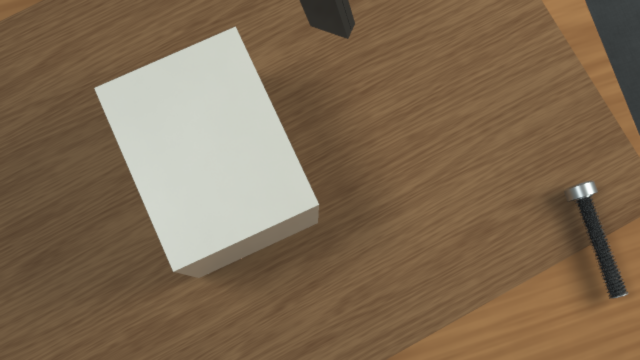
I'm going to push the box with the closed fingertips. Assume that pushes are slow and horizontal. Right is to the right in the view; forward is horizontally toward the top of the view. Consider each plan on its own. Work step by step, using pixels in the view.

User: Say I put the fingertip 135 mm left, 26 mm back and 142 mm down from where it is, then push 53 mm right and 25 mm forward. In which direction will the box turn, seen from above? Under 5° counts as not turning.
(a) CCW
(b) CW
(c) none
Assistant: Center of mass: (215, 161)
Path: (75, 168) to (175, 124)
Looking along the push, its line passes 24 mm left of the center of mass.
Pushing on the left turns it clockwise.
Answer: b

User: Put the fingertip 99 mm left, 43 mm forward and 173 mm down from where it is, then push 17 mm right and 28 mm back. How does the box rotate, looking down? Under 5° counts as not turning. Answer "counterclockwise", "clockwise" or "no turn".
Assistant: Center of mass: (215, 161)
Path: (158, 64) to (185, 109)
The line of the push goes through the center of mass.
That leaves almost no lever to turn it.
Answer: no turn

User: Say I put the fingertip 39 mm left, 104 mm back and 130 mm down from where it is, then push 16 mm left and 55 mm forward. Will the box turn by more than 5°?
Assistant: Center of mass: (215, 161)
Path: (248, 316) to (220, 207)
Looking along the push, its line passes 2 mm left of the center of mass.
That leaves almost no lever to turn it.
Answer: No.

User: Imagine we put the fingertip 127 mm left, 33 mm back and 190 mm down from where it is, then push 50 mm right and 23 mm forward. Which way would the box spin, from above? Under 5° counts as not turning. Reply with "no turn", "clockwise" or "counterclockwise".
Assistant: Center of mass: (215, 161)
Path: (112, 194) to (197, 156)
Looking along the push, its line passes 14 mm left of the center of mass.
Pushing on the left turns it clockwise.
Answer: clockwise

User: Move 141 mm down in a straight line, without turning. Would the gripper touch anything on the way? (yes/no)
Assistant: Path of the gripper's tip: (332, 25) to (325, 121)
Height above the table: 204 mm to 63 mm
Nothing is in the way.
Answer: no
